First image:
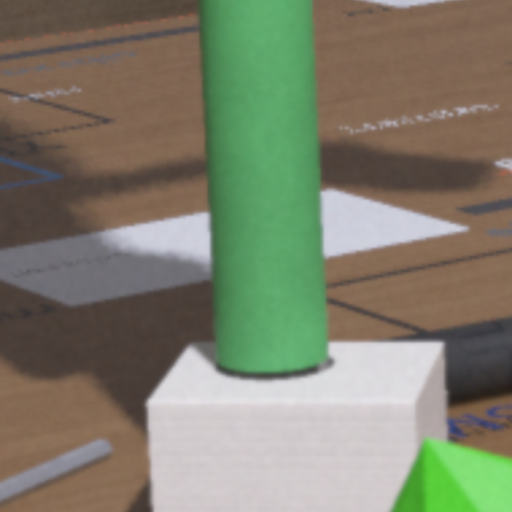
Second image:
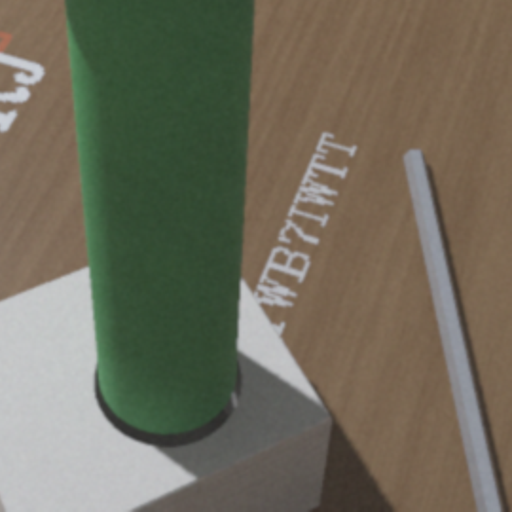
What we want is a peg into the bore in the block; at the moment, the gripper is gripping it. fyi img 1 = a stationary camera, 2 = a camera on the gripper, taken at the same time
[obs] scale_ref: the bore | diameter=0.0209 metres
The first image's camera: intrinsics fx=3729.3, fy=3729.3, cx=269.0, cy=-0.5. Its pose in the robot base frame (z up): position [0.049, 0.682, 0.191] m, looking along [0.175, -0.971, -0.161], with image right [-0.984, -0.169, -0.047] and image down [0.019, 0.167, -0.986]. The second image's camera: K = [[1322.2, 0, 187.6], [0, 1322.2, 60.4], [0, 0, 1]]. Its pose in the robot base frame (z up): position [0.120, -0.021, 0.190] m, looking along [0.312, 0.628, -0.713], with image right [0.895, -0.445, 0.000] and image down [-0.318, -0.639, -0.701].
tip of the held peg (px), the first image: (272, 357)
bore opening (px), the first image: (274, 364)
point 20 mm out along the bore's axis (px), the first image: (268, 251)
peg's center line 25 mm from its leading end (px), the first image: (265, 215)
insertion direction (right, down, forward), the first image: [0.05, 0.99, 0.16]
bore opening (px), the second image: (167, 379)
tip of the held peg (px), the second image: (167, 371)
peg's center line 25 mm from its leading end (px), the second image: (165, 265)
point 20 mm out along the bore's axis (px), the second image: (165, 297)
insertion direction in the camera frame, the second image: [0.00, 0.70, 0.71]
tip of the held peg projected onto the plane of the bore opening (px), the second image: (167, 376)
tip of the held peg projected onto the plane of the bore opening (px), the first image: (272, 365)
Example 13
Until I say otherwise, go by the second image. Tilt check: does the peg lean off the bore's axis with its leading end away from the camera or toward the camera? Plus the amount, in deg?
0 deg
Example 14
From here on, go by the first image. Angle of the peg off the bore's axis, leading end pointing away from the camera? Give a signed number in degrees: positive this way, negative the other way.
0
